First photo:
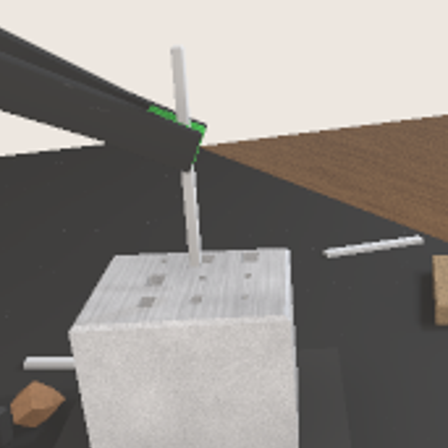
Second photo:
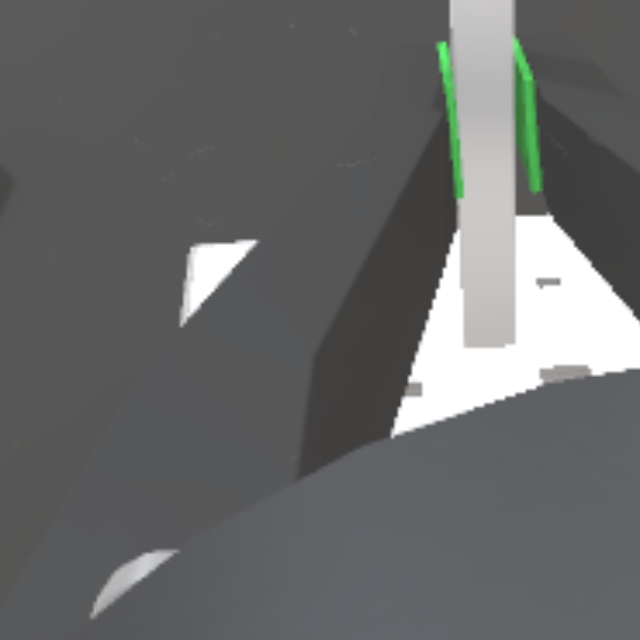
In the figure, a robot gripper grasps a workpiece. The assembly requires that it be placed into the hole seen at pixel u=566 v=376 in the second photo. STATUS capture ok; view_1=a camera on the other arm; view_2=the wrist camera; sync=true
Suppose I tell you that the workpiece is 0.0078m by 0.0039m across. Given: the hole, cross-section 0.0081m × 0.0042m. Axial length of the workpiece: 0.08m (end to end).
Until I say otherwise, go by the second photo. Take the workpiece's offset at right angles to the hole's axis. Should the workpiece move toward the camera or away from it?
away
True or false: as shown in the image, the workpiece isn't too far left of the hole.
False
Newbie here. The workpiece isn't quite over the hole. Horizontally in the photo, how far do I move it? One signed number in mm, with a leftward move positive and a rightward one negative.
-12 mm
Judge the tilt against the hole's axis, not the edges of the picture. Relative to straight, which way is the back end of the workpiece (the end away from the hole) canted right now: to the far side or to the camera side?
Far side
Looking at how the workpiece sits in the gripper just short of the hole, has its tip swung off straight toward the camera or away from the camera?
Its tip has swung 2° toward the camera.
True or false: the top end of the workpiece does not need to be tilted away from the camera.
True
